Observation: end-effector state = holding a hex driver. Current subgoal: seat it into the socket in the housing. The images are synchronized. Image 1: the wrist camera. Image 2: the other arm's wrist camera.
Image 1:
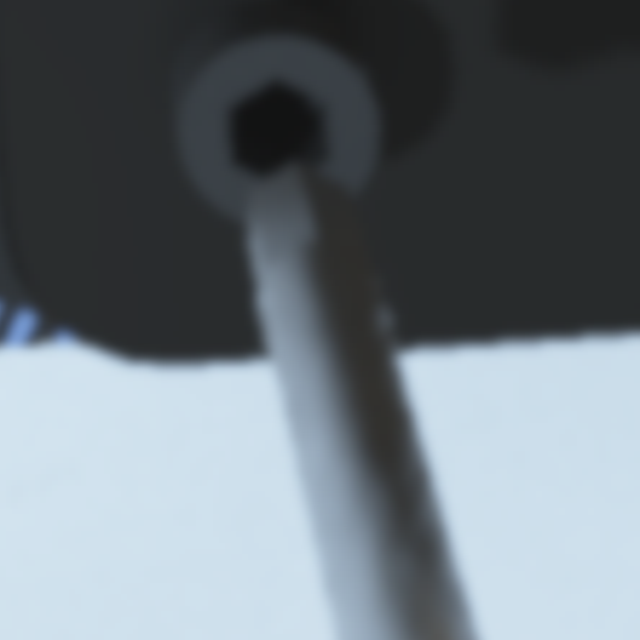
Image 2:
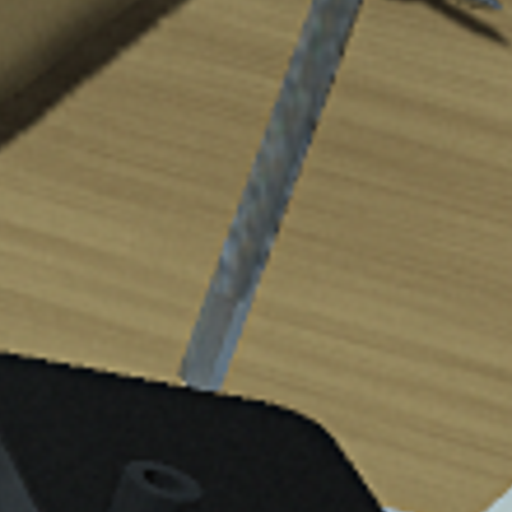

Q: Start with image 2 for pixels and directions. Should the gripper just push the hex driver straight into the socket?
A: Yes. It's lined up and straight, so guide it straight in.
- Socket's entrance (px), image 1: (279, 133)
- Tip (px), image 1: (299, 215)
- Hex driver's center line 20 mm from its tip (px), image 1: (344, 393)
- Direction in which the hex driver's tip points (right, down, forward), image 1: [-0.19, -0.46, 0.87]
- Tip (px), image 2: (197, 384)
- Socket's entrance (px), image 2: (163, 480)
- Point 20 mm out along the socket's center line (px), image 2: (230, 296)
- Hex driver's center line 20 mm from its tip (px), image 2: (266, 194)
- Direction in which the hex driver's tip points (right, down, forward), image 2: [-0.33, 0.86, 0.40]
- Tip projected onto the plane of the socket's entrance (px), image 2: (162, 480)
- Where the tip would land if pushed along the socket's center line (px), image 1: (278, 132)
